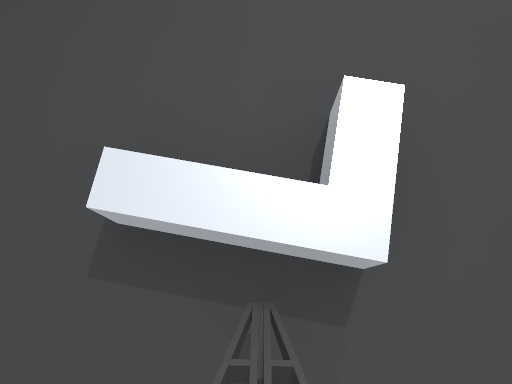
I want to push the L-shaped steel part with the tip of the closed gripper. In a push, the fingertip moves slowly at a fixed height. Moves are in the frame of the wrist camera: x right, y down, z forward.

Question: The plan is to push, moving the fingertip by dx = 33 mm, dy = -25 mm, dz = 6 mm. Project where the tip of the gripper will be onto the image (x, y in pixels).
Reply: (353, 232)

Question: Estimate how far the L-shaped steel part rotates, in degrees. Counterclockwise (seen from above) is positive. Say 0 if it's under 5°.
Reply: 12
